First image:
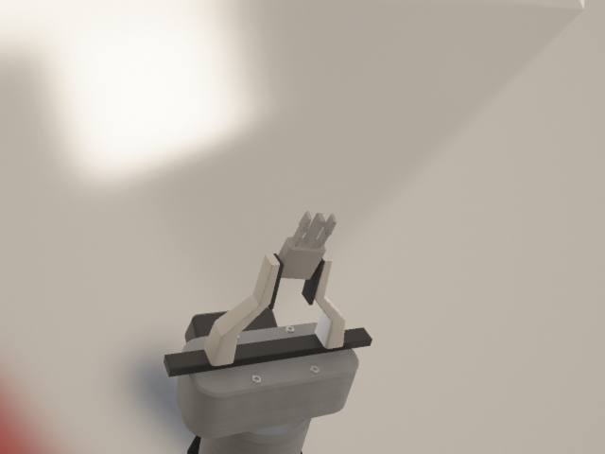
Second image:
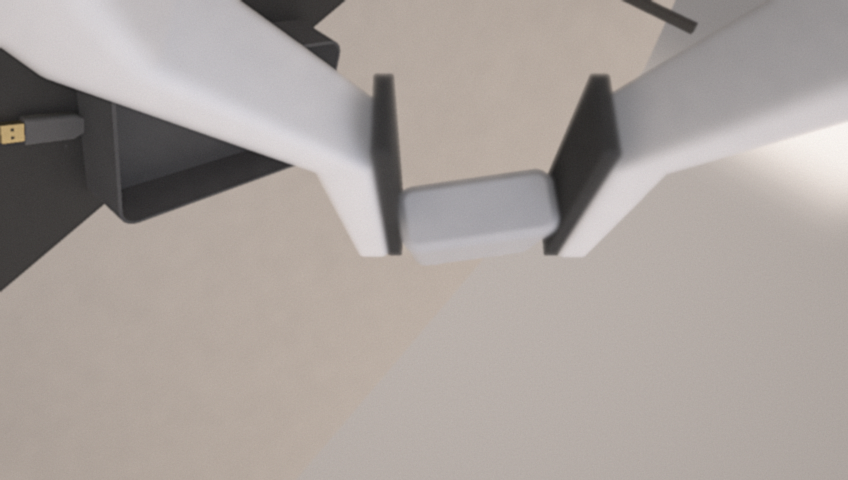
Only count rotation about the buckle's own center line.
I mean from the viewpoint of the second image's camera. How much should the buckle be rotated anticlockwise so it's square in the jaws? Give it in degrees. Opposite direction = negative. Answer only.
-8
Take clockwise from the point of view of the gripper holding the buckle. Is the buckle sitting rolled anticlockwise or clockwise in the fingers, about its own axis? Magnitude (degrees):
anticlockwise, 8 deg
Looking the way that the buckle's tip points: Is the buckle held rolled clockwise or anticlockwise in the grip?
anticlockwise
